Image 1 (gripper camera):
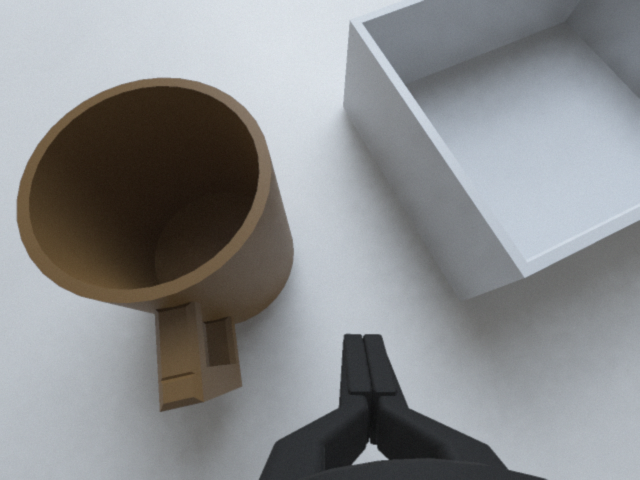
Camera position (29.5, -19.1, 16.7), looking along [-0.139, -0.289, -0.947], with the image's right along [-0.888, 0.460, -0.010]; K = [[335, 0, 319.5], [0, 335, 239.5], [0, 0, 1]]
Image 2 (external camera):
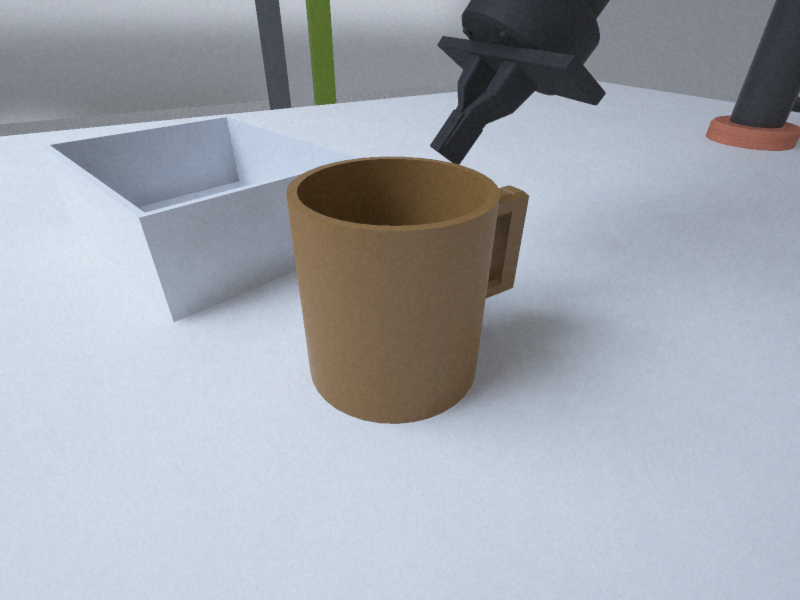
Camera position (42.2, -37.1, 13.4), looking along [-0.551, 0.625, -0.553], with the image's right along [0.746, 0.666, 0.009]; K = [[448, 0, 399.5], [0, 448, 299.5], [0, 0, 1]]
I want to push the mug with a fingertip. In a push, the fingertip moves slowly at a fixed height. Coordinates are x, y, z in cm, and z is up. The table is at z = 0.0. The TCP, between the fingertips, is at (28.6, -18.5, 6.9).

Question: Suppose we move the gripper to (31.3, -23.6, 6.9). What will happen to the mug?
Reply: It slides along with almost no turn.

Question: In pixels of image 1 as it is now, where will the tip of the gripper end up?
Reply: (202, 242)

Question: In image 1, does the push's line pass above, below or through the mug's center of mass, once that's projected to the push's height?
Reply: Through it

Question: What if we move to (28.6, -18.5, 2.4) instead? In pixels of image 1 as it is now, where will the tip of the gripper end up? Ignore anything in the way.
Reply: (349, 356)

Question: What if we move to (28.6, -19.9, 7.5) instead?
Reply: (338, 308)
